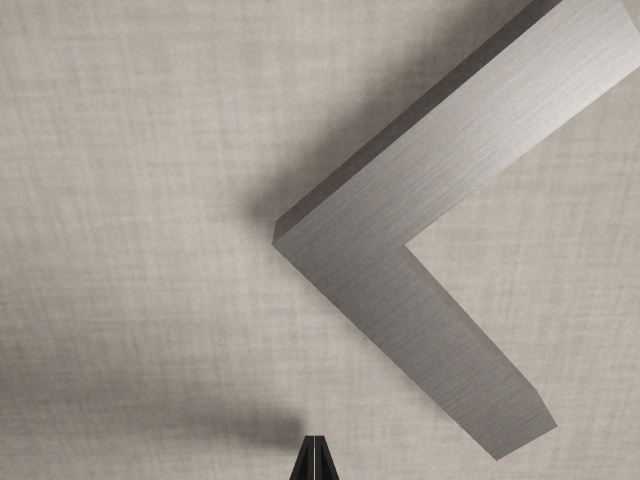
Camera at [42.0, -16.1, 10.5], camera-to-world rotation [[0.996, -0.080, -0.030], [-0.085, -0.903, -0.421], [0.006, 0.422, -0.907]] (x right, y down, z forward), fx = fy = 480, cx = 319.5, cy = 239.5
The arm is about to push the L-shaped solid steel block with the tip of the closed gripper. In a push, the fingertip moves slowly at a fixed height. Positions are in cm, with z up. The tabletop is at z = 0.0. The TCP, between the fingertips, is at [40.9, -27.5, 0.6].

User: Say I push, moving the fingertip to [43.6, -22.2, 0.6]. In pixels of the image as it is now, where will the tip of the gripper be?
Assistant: [404, 289]

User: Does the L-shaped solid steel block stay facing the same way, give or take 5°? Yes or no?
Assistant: Yes

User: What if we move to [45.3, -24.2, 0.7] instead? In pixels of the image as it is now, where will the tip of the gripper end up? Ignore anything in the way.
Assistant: [472, 355]
